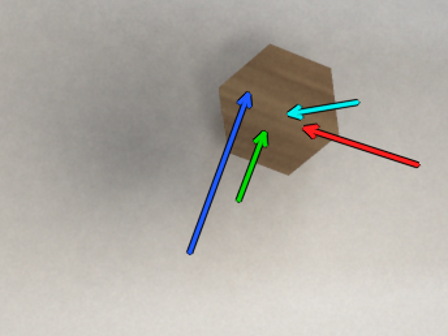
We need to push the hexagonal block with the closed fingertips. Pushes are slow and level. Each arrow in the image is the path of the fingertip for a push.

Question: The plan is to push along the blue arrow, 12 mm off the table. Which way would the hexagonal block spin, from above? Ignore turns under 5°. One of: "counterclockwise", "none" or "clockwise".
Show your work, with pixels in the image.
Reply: The push goes from (189, 252) to (248, 94).
In the image, it goes mostly up.
The center of mass is at (273, 115).
The push's line passes left of the center of mass.
Pushing up, left of the center of mass, turns it clockwise.
Answer: clockwise
